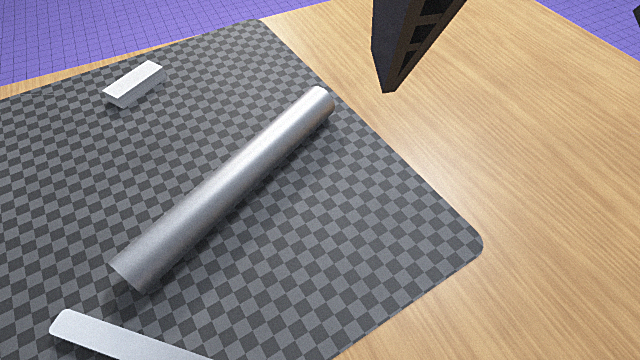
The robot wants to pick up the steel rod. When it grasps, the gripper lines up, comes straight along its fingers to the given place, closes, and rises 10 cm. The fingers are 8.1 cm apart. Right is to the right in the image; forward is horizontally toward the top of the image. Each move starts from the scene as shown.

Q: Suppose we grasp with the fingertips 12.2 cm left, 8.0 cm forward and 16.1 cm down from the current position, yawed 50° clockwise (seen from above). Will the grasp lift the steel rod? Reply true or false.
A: true

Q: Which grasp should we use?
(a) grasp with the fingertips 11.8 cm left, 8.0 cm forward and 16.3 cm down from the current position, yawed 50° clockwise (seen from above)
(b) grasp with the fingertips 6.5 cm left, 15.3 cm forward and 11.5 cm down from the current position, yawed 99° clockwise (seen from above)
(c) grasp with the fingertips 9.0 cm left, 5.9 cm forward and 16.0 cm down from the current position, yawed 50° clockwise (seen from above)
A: (a)

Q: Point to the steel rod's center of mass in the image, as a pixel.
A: (240, 174)
